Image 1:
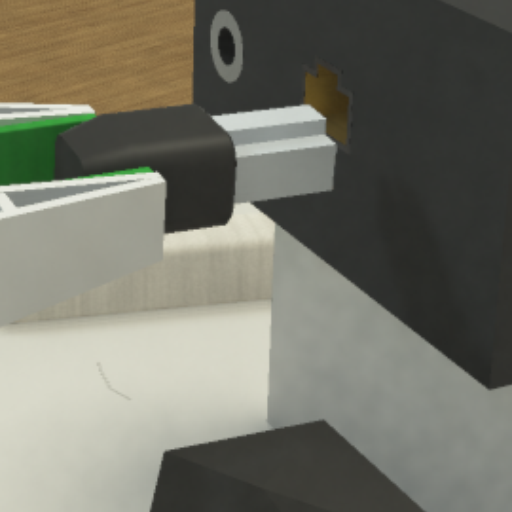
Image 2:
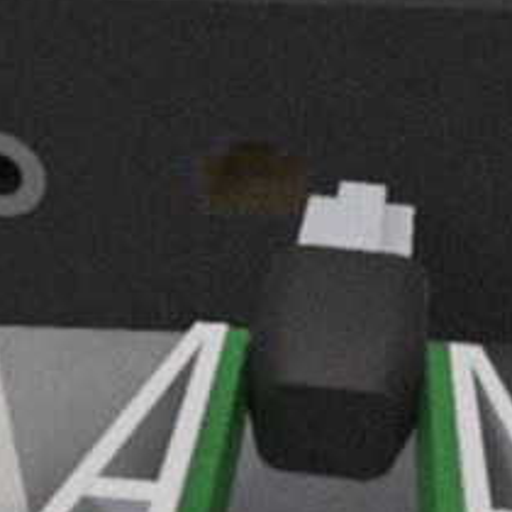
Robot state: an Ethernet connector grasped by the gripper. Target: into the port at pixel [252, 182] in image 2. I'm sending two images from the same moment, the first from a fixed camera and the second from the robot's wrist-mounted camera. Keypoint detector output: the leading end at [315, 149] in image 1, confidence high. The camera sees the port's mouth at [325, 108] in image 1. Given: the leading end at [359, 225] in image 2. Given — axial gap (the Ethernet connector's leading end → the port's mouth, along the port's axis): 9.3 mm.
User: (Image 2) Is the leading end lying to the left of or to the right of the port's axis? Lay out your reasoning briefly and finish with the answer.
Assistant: Leading end at [359, 225], port at [252, 182]
Gap along the axis ≈ 9.3 mm
Pushed straight in, it lands at [362, 187]
Its miss has a component of 108.5 px right
Scale that way ≈ 8.11 px/mm
Offset = 108.5 / 8.11 = 13.4 mm
=> right
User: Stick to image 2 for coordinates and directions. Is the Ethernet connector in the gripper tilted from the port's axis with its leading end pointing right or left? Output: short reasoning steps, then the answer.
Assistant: Leading end at [359, 225]
30 mm back along its center line: [332, 397]
If it were straight, that would be at [348, 399]
The difference has a component of 16.2 px left
At about 11.49 px/mm, that's 16.2 / 11.49 = 1.4 mm
Its tail end leans asin(1.4 / 30) = 3° that way, so its leading end points right
=> right
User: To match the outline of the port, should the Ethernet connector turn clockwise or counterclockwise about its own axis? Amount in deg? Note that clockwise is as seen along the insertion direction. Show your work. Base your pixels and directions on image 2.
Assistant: Across its leading end, its midline runs from [309, 220] to [410, 231]
Matched to the port, that would run from [309, 222] to [410, 228]
So it's rolled about 4° clockwise
=> 4 degrees counterclockwise
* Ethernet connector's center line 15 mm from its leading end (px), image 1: [212, 163]
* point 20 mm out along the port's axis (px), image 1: [199, 126]
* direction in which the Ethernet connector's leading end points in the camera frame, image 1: [0.91, -0.11, 0.40]
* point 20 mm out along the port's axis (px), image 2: [227, 271]
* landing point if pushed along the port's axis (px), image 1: [375, 140]
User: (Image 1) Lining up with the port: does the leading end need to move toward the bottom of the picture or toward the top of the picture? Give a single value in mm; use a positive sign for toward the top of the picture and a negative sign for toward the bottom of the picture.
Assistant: +5.5
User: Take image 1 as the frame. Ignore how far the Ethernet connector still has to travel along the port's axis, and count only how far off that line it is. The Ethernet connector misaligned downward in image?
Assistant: Yes
